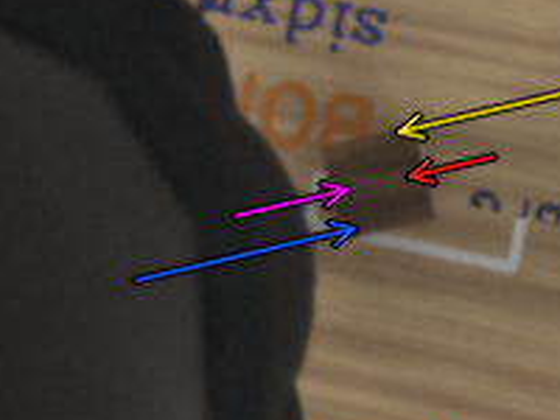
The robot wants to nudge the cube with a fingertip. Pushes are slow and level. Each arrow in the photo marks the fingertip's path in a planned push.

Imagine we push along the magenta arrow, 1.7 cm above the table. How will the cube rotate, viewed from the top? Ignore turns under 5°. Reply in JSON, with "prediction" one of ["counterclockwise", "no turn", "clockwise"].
{"prediction": "no turn"}
